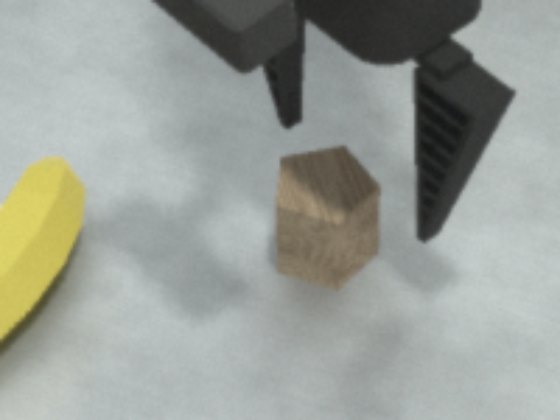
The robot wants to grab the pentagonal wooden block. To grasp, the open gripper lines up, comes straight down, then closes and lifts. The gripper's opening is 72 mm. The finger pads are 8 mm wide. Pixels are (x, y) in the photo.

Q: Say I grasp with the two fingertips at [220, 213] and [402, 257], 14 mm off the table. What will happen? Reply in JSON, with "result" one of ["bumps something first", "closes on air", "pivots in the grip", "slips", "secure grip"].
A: {"result": "secure grip"}
